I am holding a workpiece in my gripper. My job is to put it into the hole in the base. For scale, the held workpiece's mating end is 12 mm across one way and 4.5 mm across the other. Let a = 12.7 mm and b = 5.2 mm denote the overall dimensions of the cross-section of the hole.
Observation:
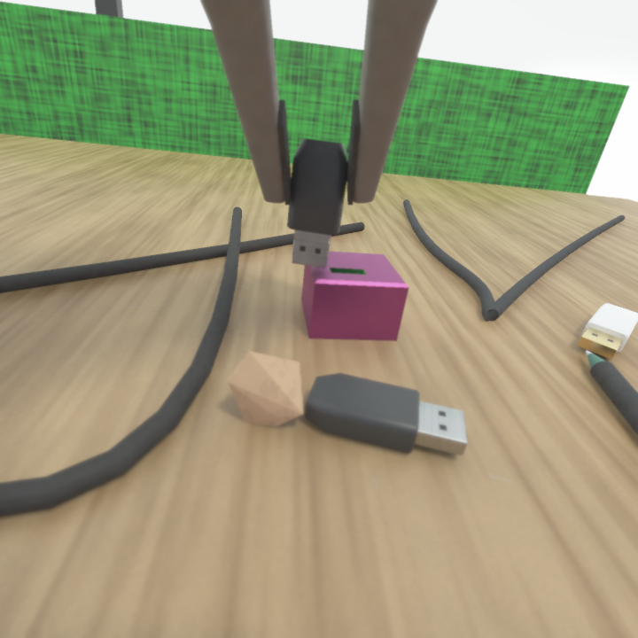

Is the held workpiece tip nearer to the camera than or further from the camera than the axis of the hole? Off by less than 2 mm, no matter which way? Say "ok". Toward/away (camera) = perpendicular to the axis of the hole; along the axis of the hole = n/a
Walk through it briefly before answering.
Tip at (309, 264), hole at (347, 271)
Gap along the axis ≈ 1.2 mm
Pushed straight in, it lands at (309, 267)
Its miss has a component of 1.3 px nearer to the camera
Scale that way ≈ 1.03 px/mm
Offset = 1.3 / 1.03 = 1.3 mm
Final answer: ok

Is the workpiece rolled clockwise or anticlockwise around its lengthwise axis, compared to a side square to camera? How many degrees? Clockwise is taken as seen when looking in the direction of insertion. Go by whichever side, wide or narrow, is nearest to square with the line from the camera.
9° clockwise

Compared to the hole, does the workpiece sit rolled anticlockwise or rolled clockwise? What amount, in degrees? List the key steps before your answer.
Across its tip, its midline runs from (292, 261) to (326, 267)
Matched to the hole, that would run from (292, 263) to (326, 265)
So it's rolled about 17° clockwise
Final answer: 17° clockwise

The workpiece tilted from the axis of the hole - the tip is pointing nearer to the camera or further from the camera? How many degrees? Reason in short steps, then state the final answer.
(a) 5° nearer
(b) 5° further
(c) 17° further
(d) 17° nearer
Tip at (309, 264)
30 mm back along its center line: (319, 173)
If it were straight, that would be at (318, 174)
The difference has a component of 1.3 px further from the camera
At about 0.53 px/mm, that's 1.3 / 0.53 = 2.5 mm
Its rear end leans asin(2.5 / 30) = 5° that way, so its tip points nearer to the camera
Final answer: a

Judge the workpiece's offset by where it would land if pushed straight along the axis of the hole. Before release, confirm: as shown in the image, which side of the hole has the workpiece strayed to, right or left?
Left

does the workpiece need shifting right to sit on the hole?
yes

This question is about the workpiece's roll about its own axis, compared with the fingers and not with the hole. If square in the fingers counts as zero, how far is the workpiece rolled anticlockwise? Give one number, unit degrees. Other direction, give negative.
-9

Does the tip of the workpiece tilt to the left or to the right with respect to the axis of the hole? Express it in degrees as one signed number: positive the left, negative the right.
1
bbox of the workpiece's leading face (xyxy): [291, 260, 327, 268]
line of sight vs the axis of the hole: 69°
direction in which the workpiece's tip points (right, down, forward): [-0.12, 0.91, 0.40]
